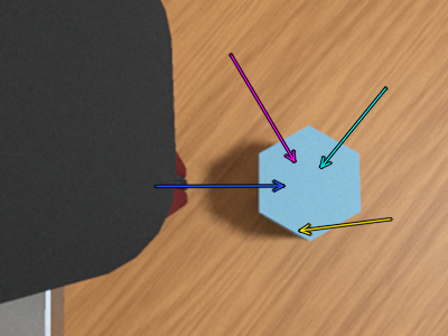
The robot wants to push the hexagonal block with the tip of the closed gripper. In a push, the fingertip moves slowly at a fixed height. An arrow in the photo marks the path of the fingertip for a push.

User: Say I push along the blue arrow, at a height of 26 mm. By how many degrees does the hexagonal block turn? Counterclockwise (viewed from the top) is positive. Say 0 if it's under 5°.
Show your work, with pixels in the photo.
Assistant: The push goes from (155, 186) to (283, 185).
In the photo, it goes mostly right.
The center of mass is at (305, 187).
The push's line passes through the center of mass.
Pushing right, through the center of mass, slides it with almost no turn.
Answer: 0
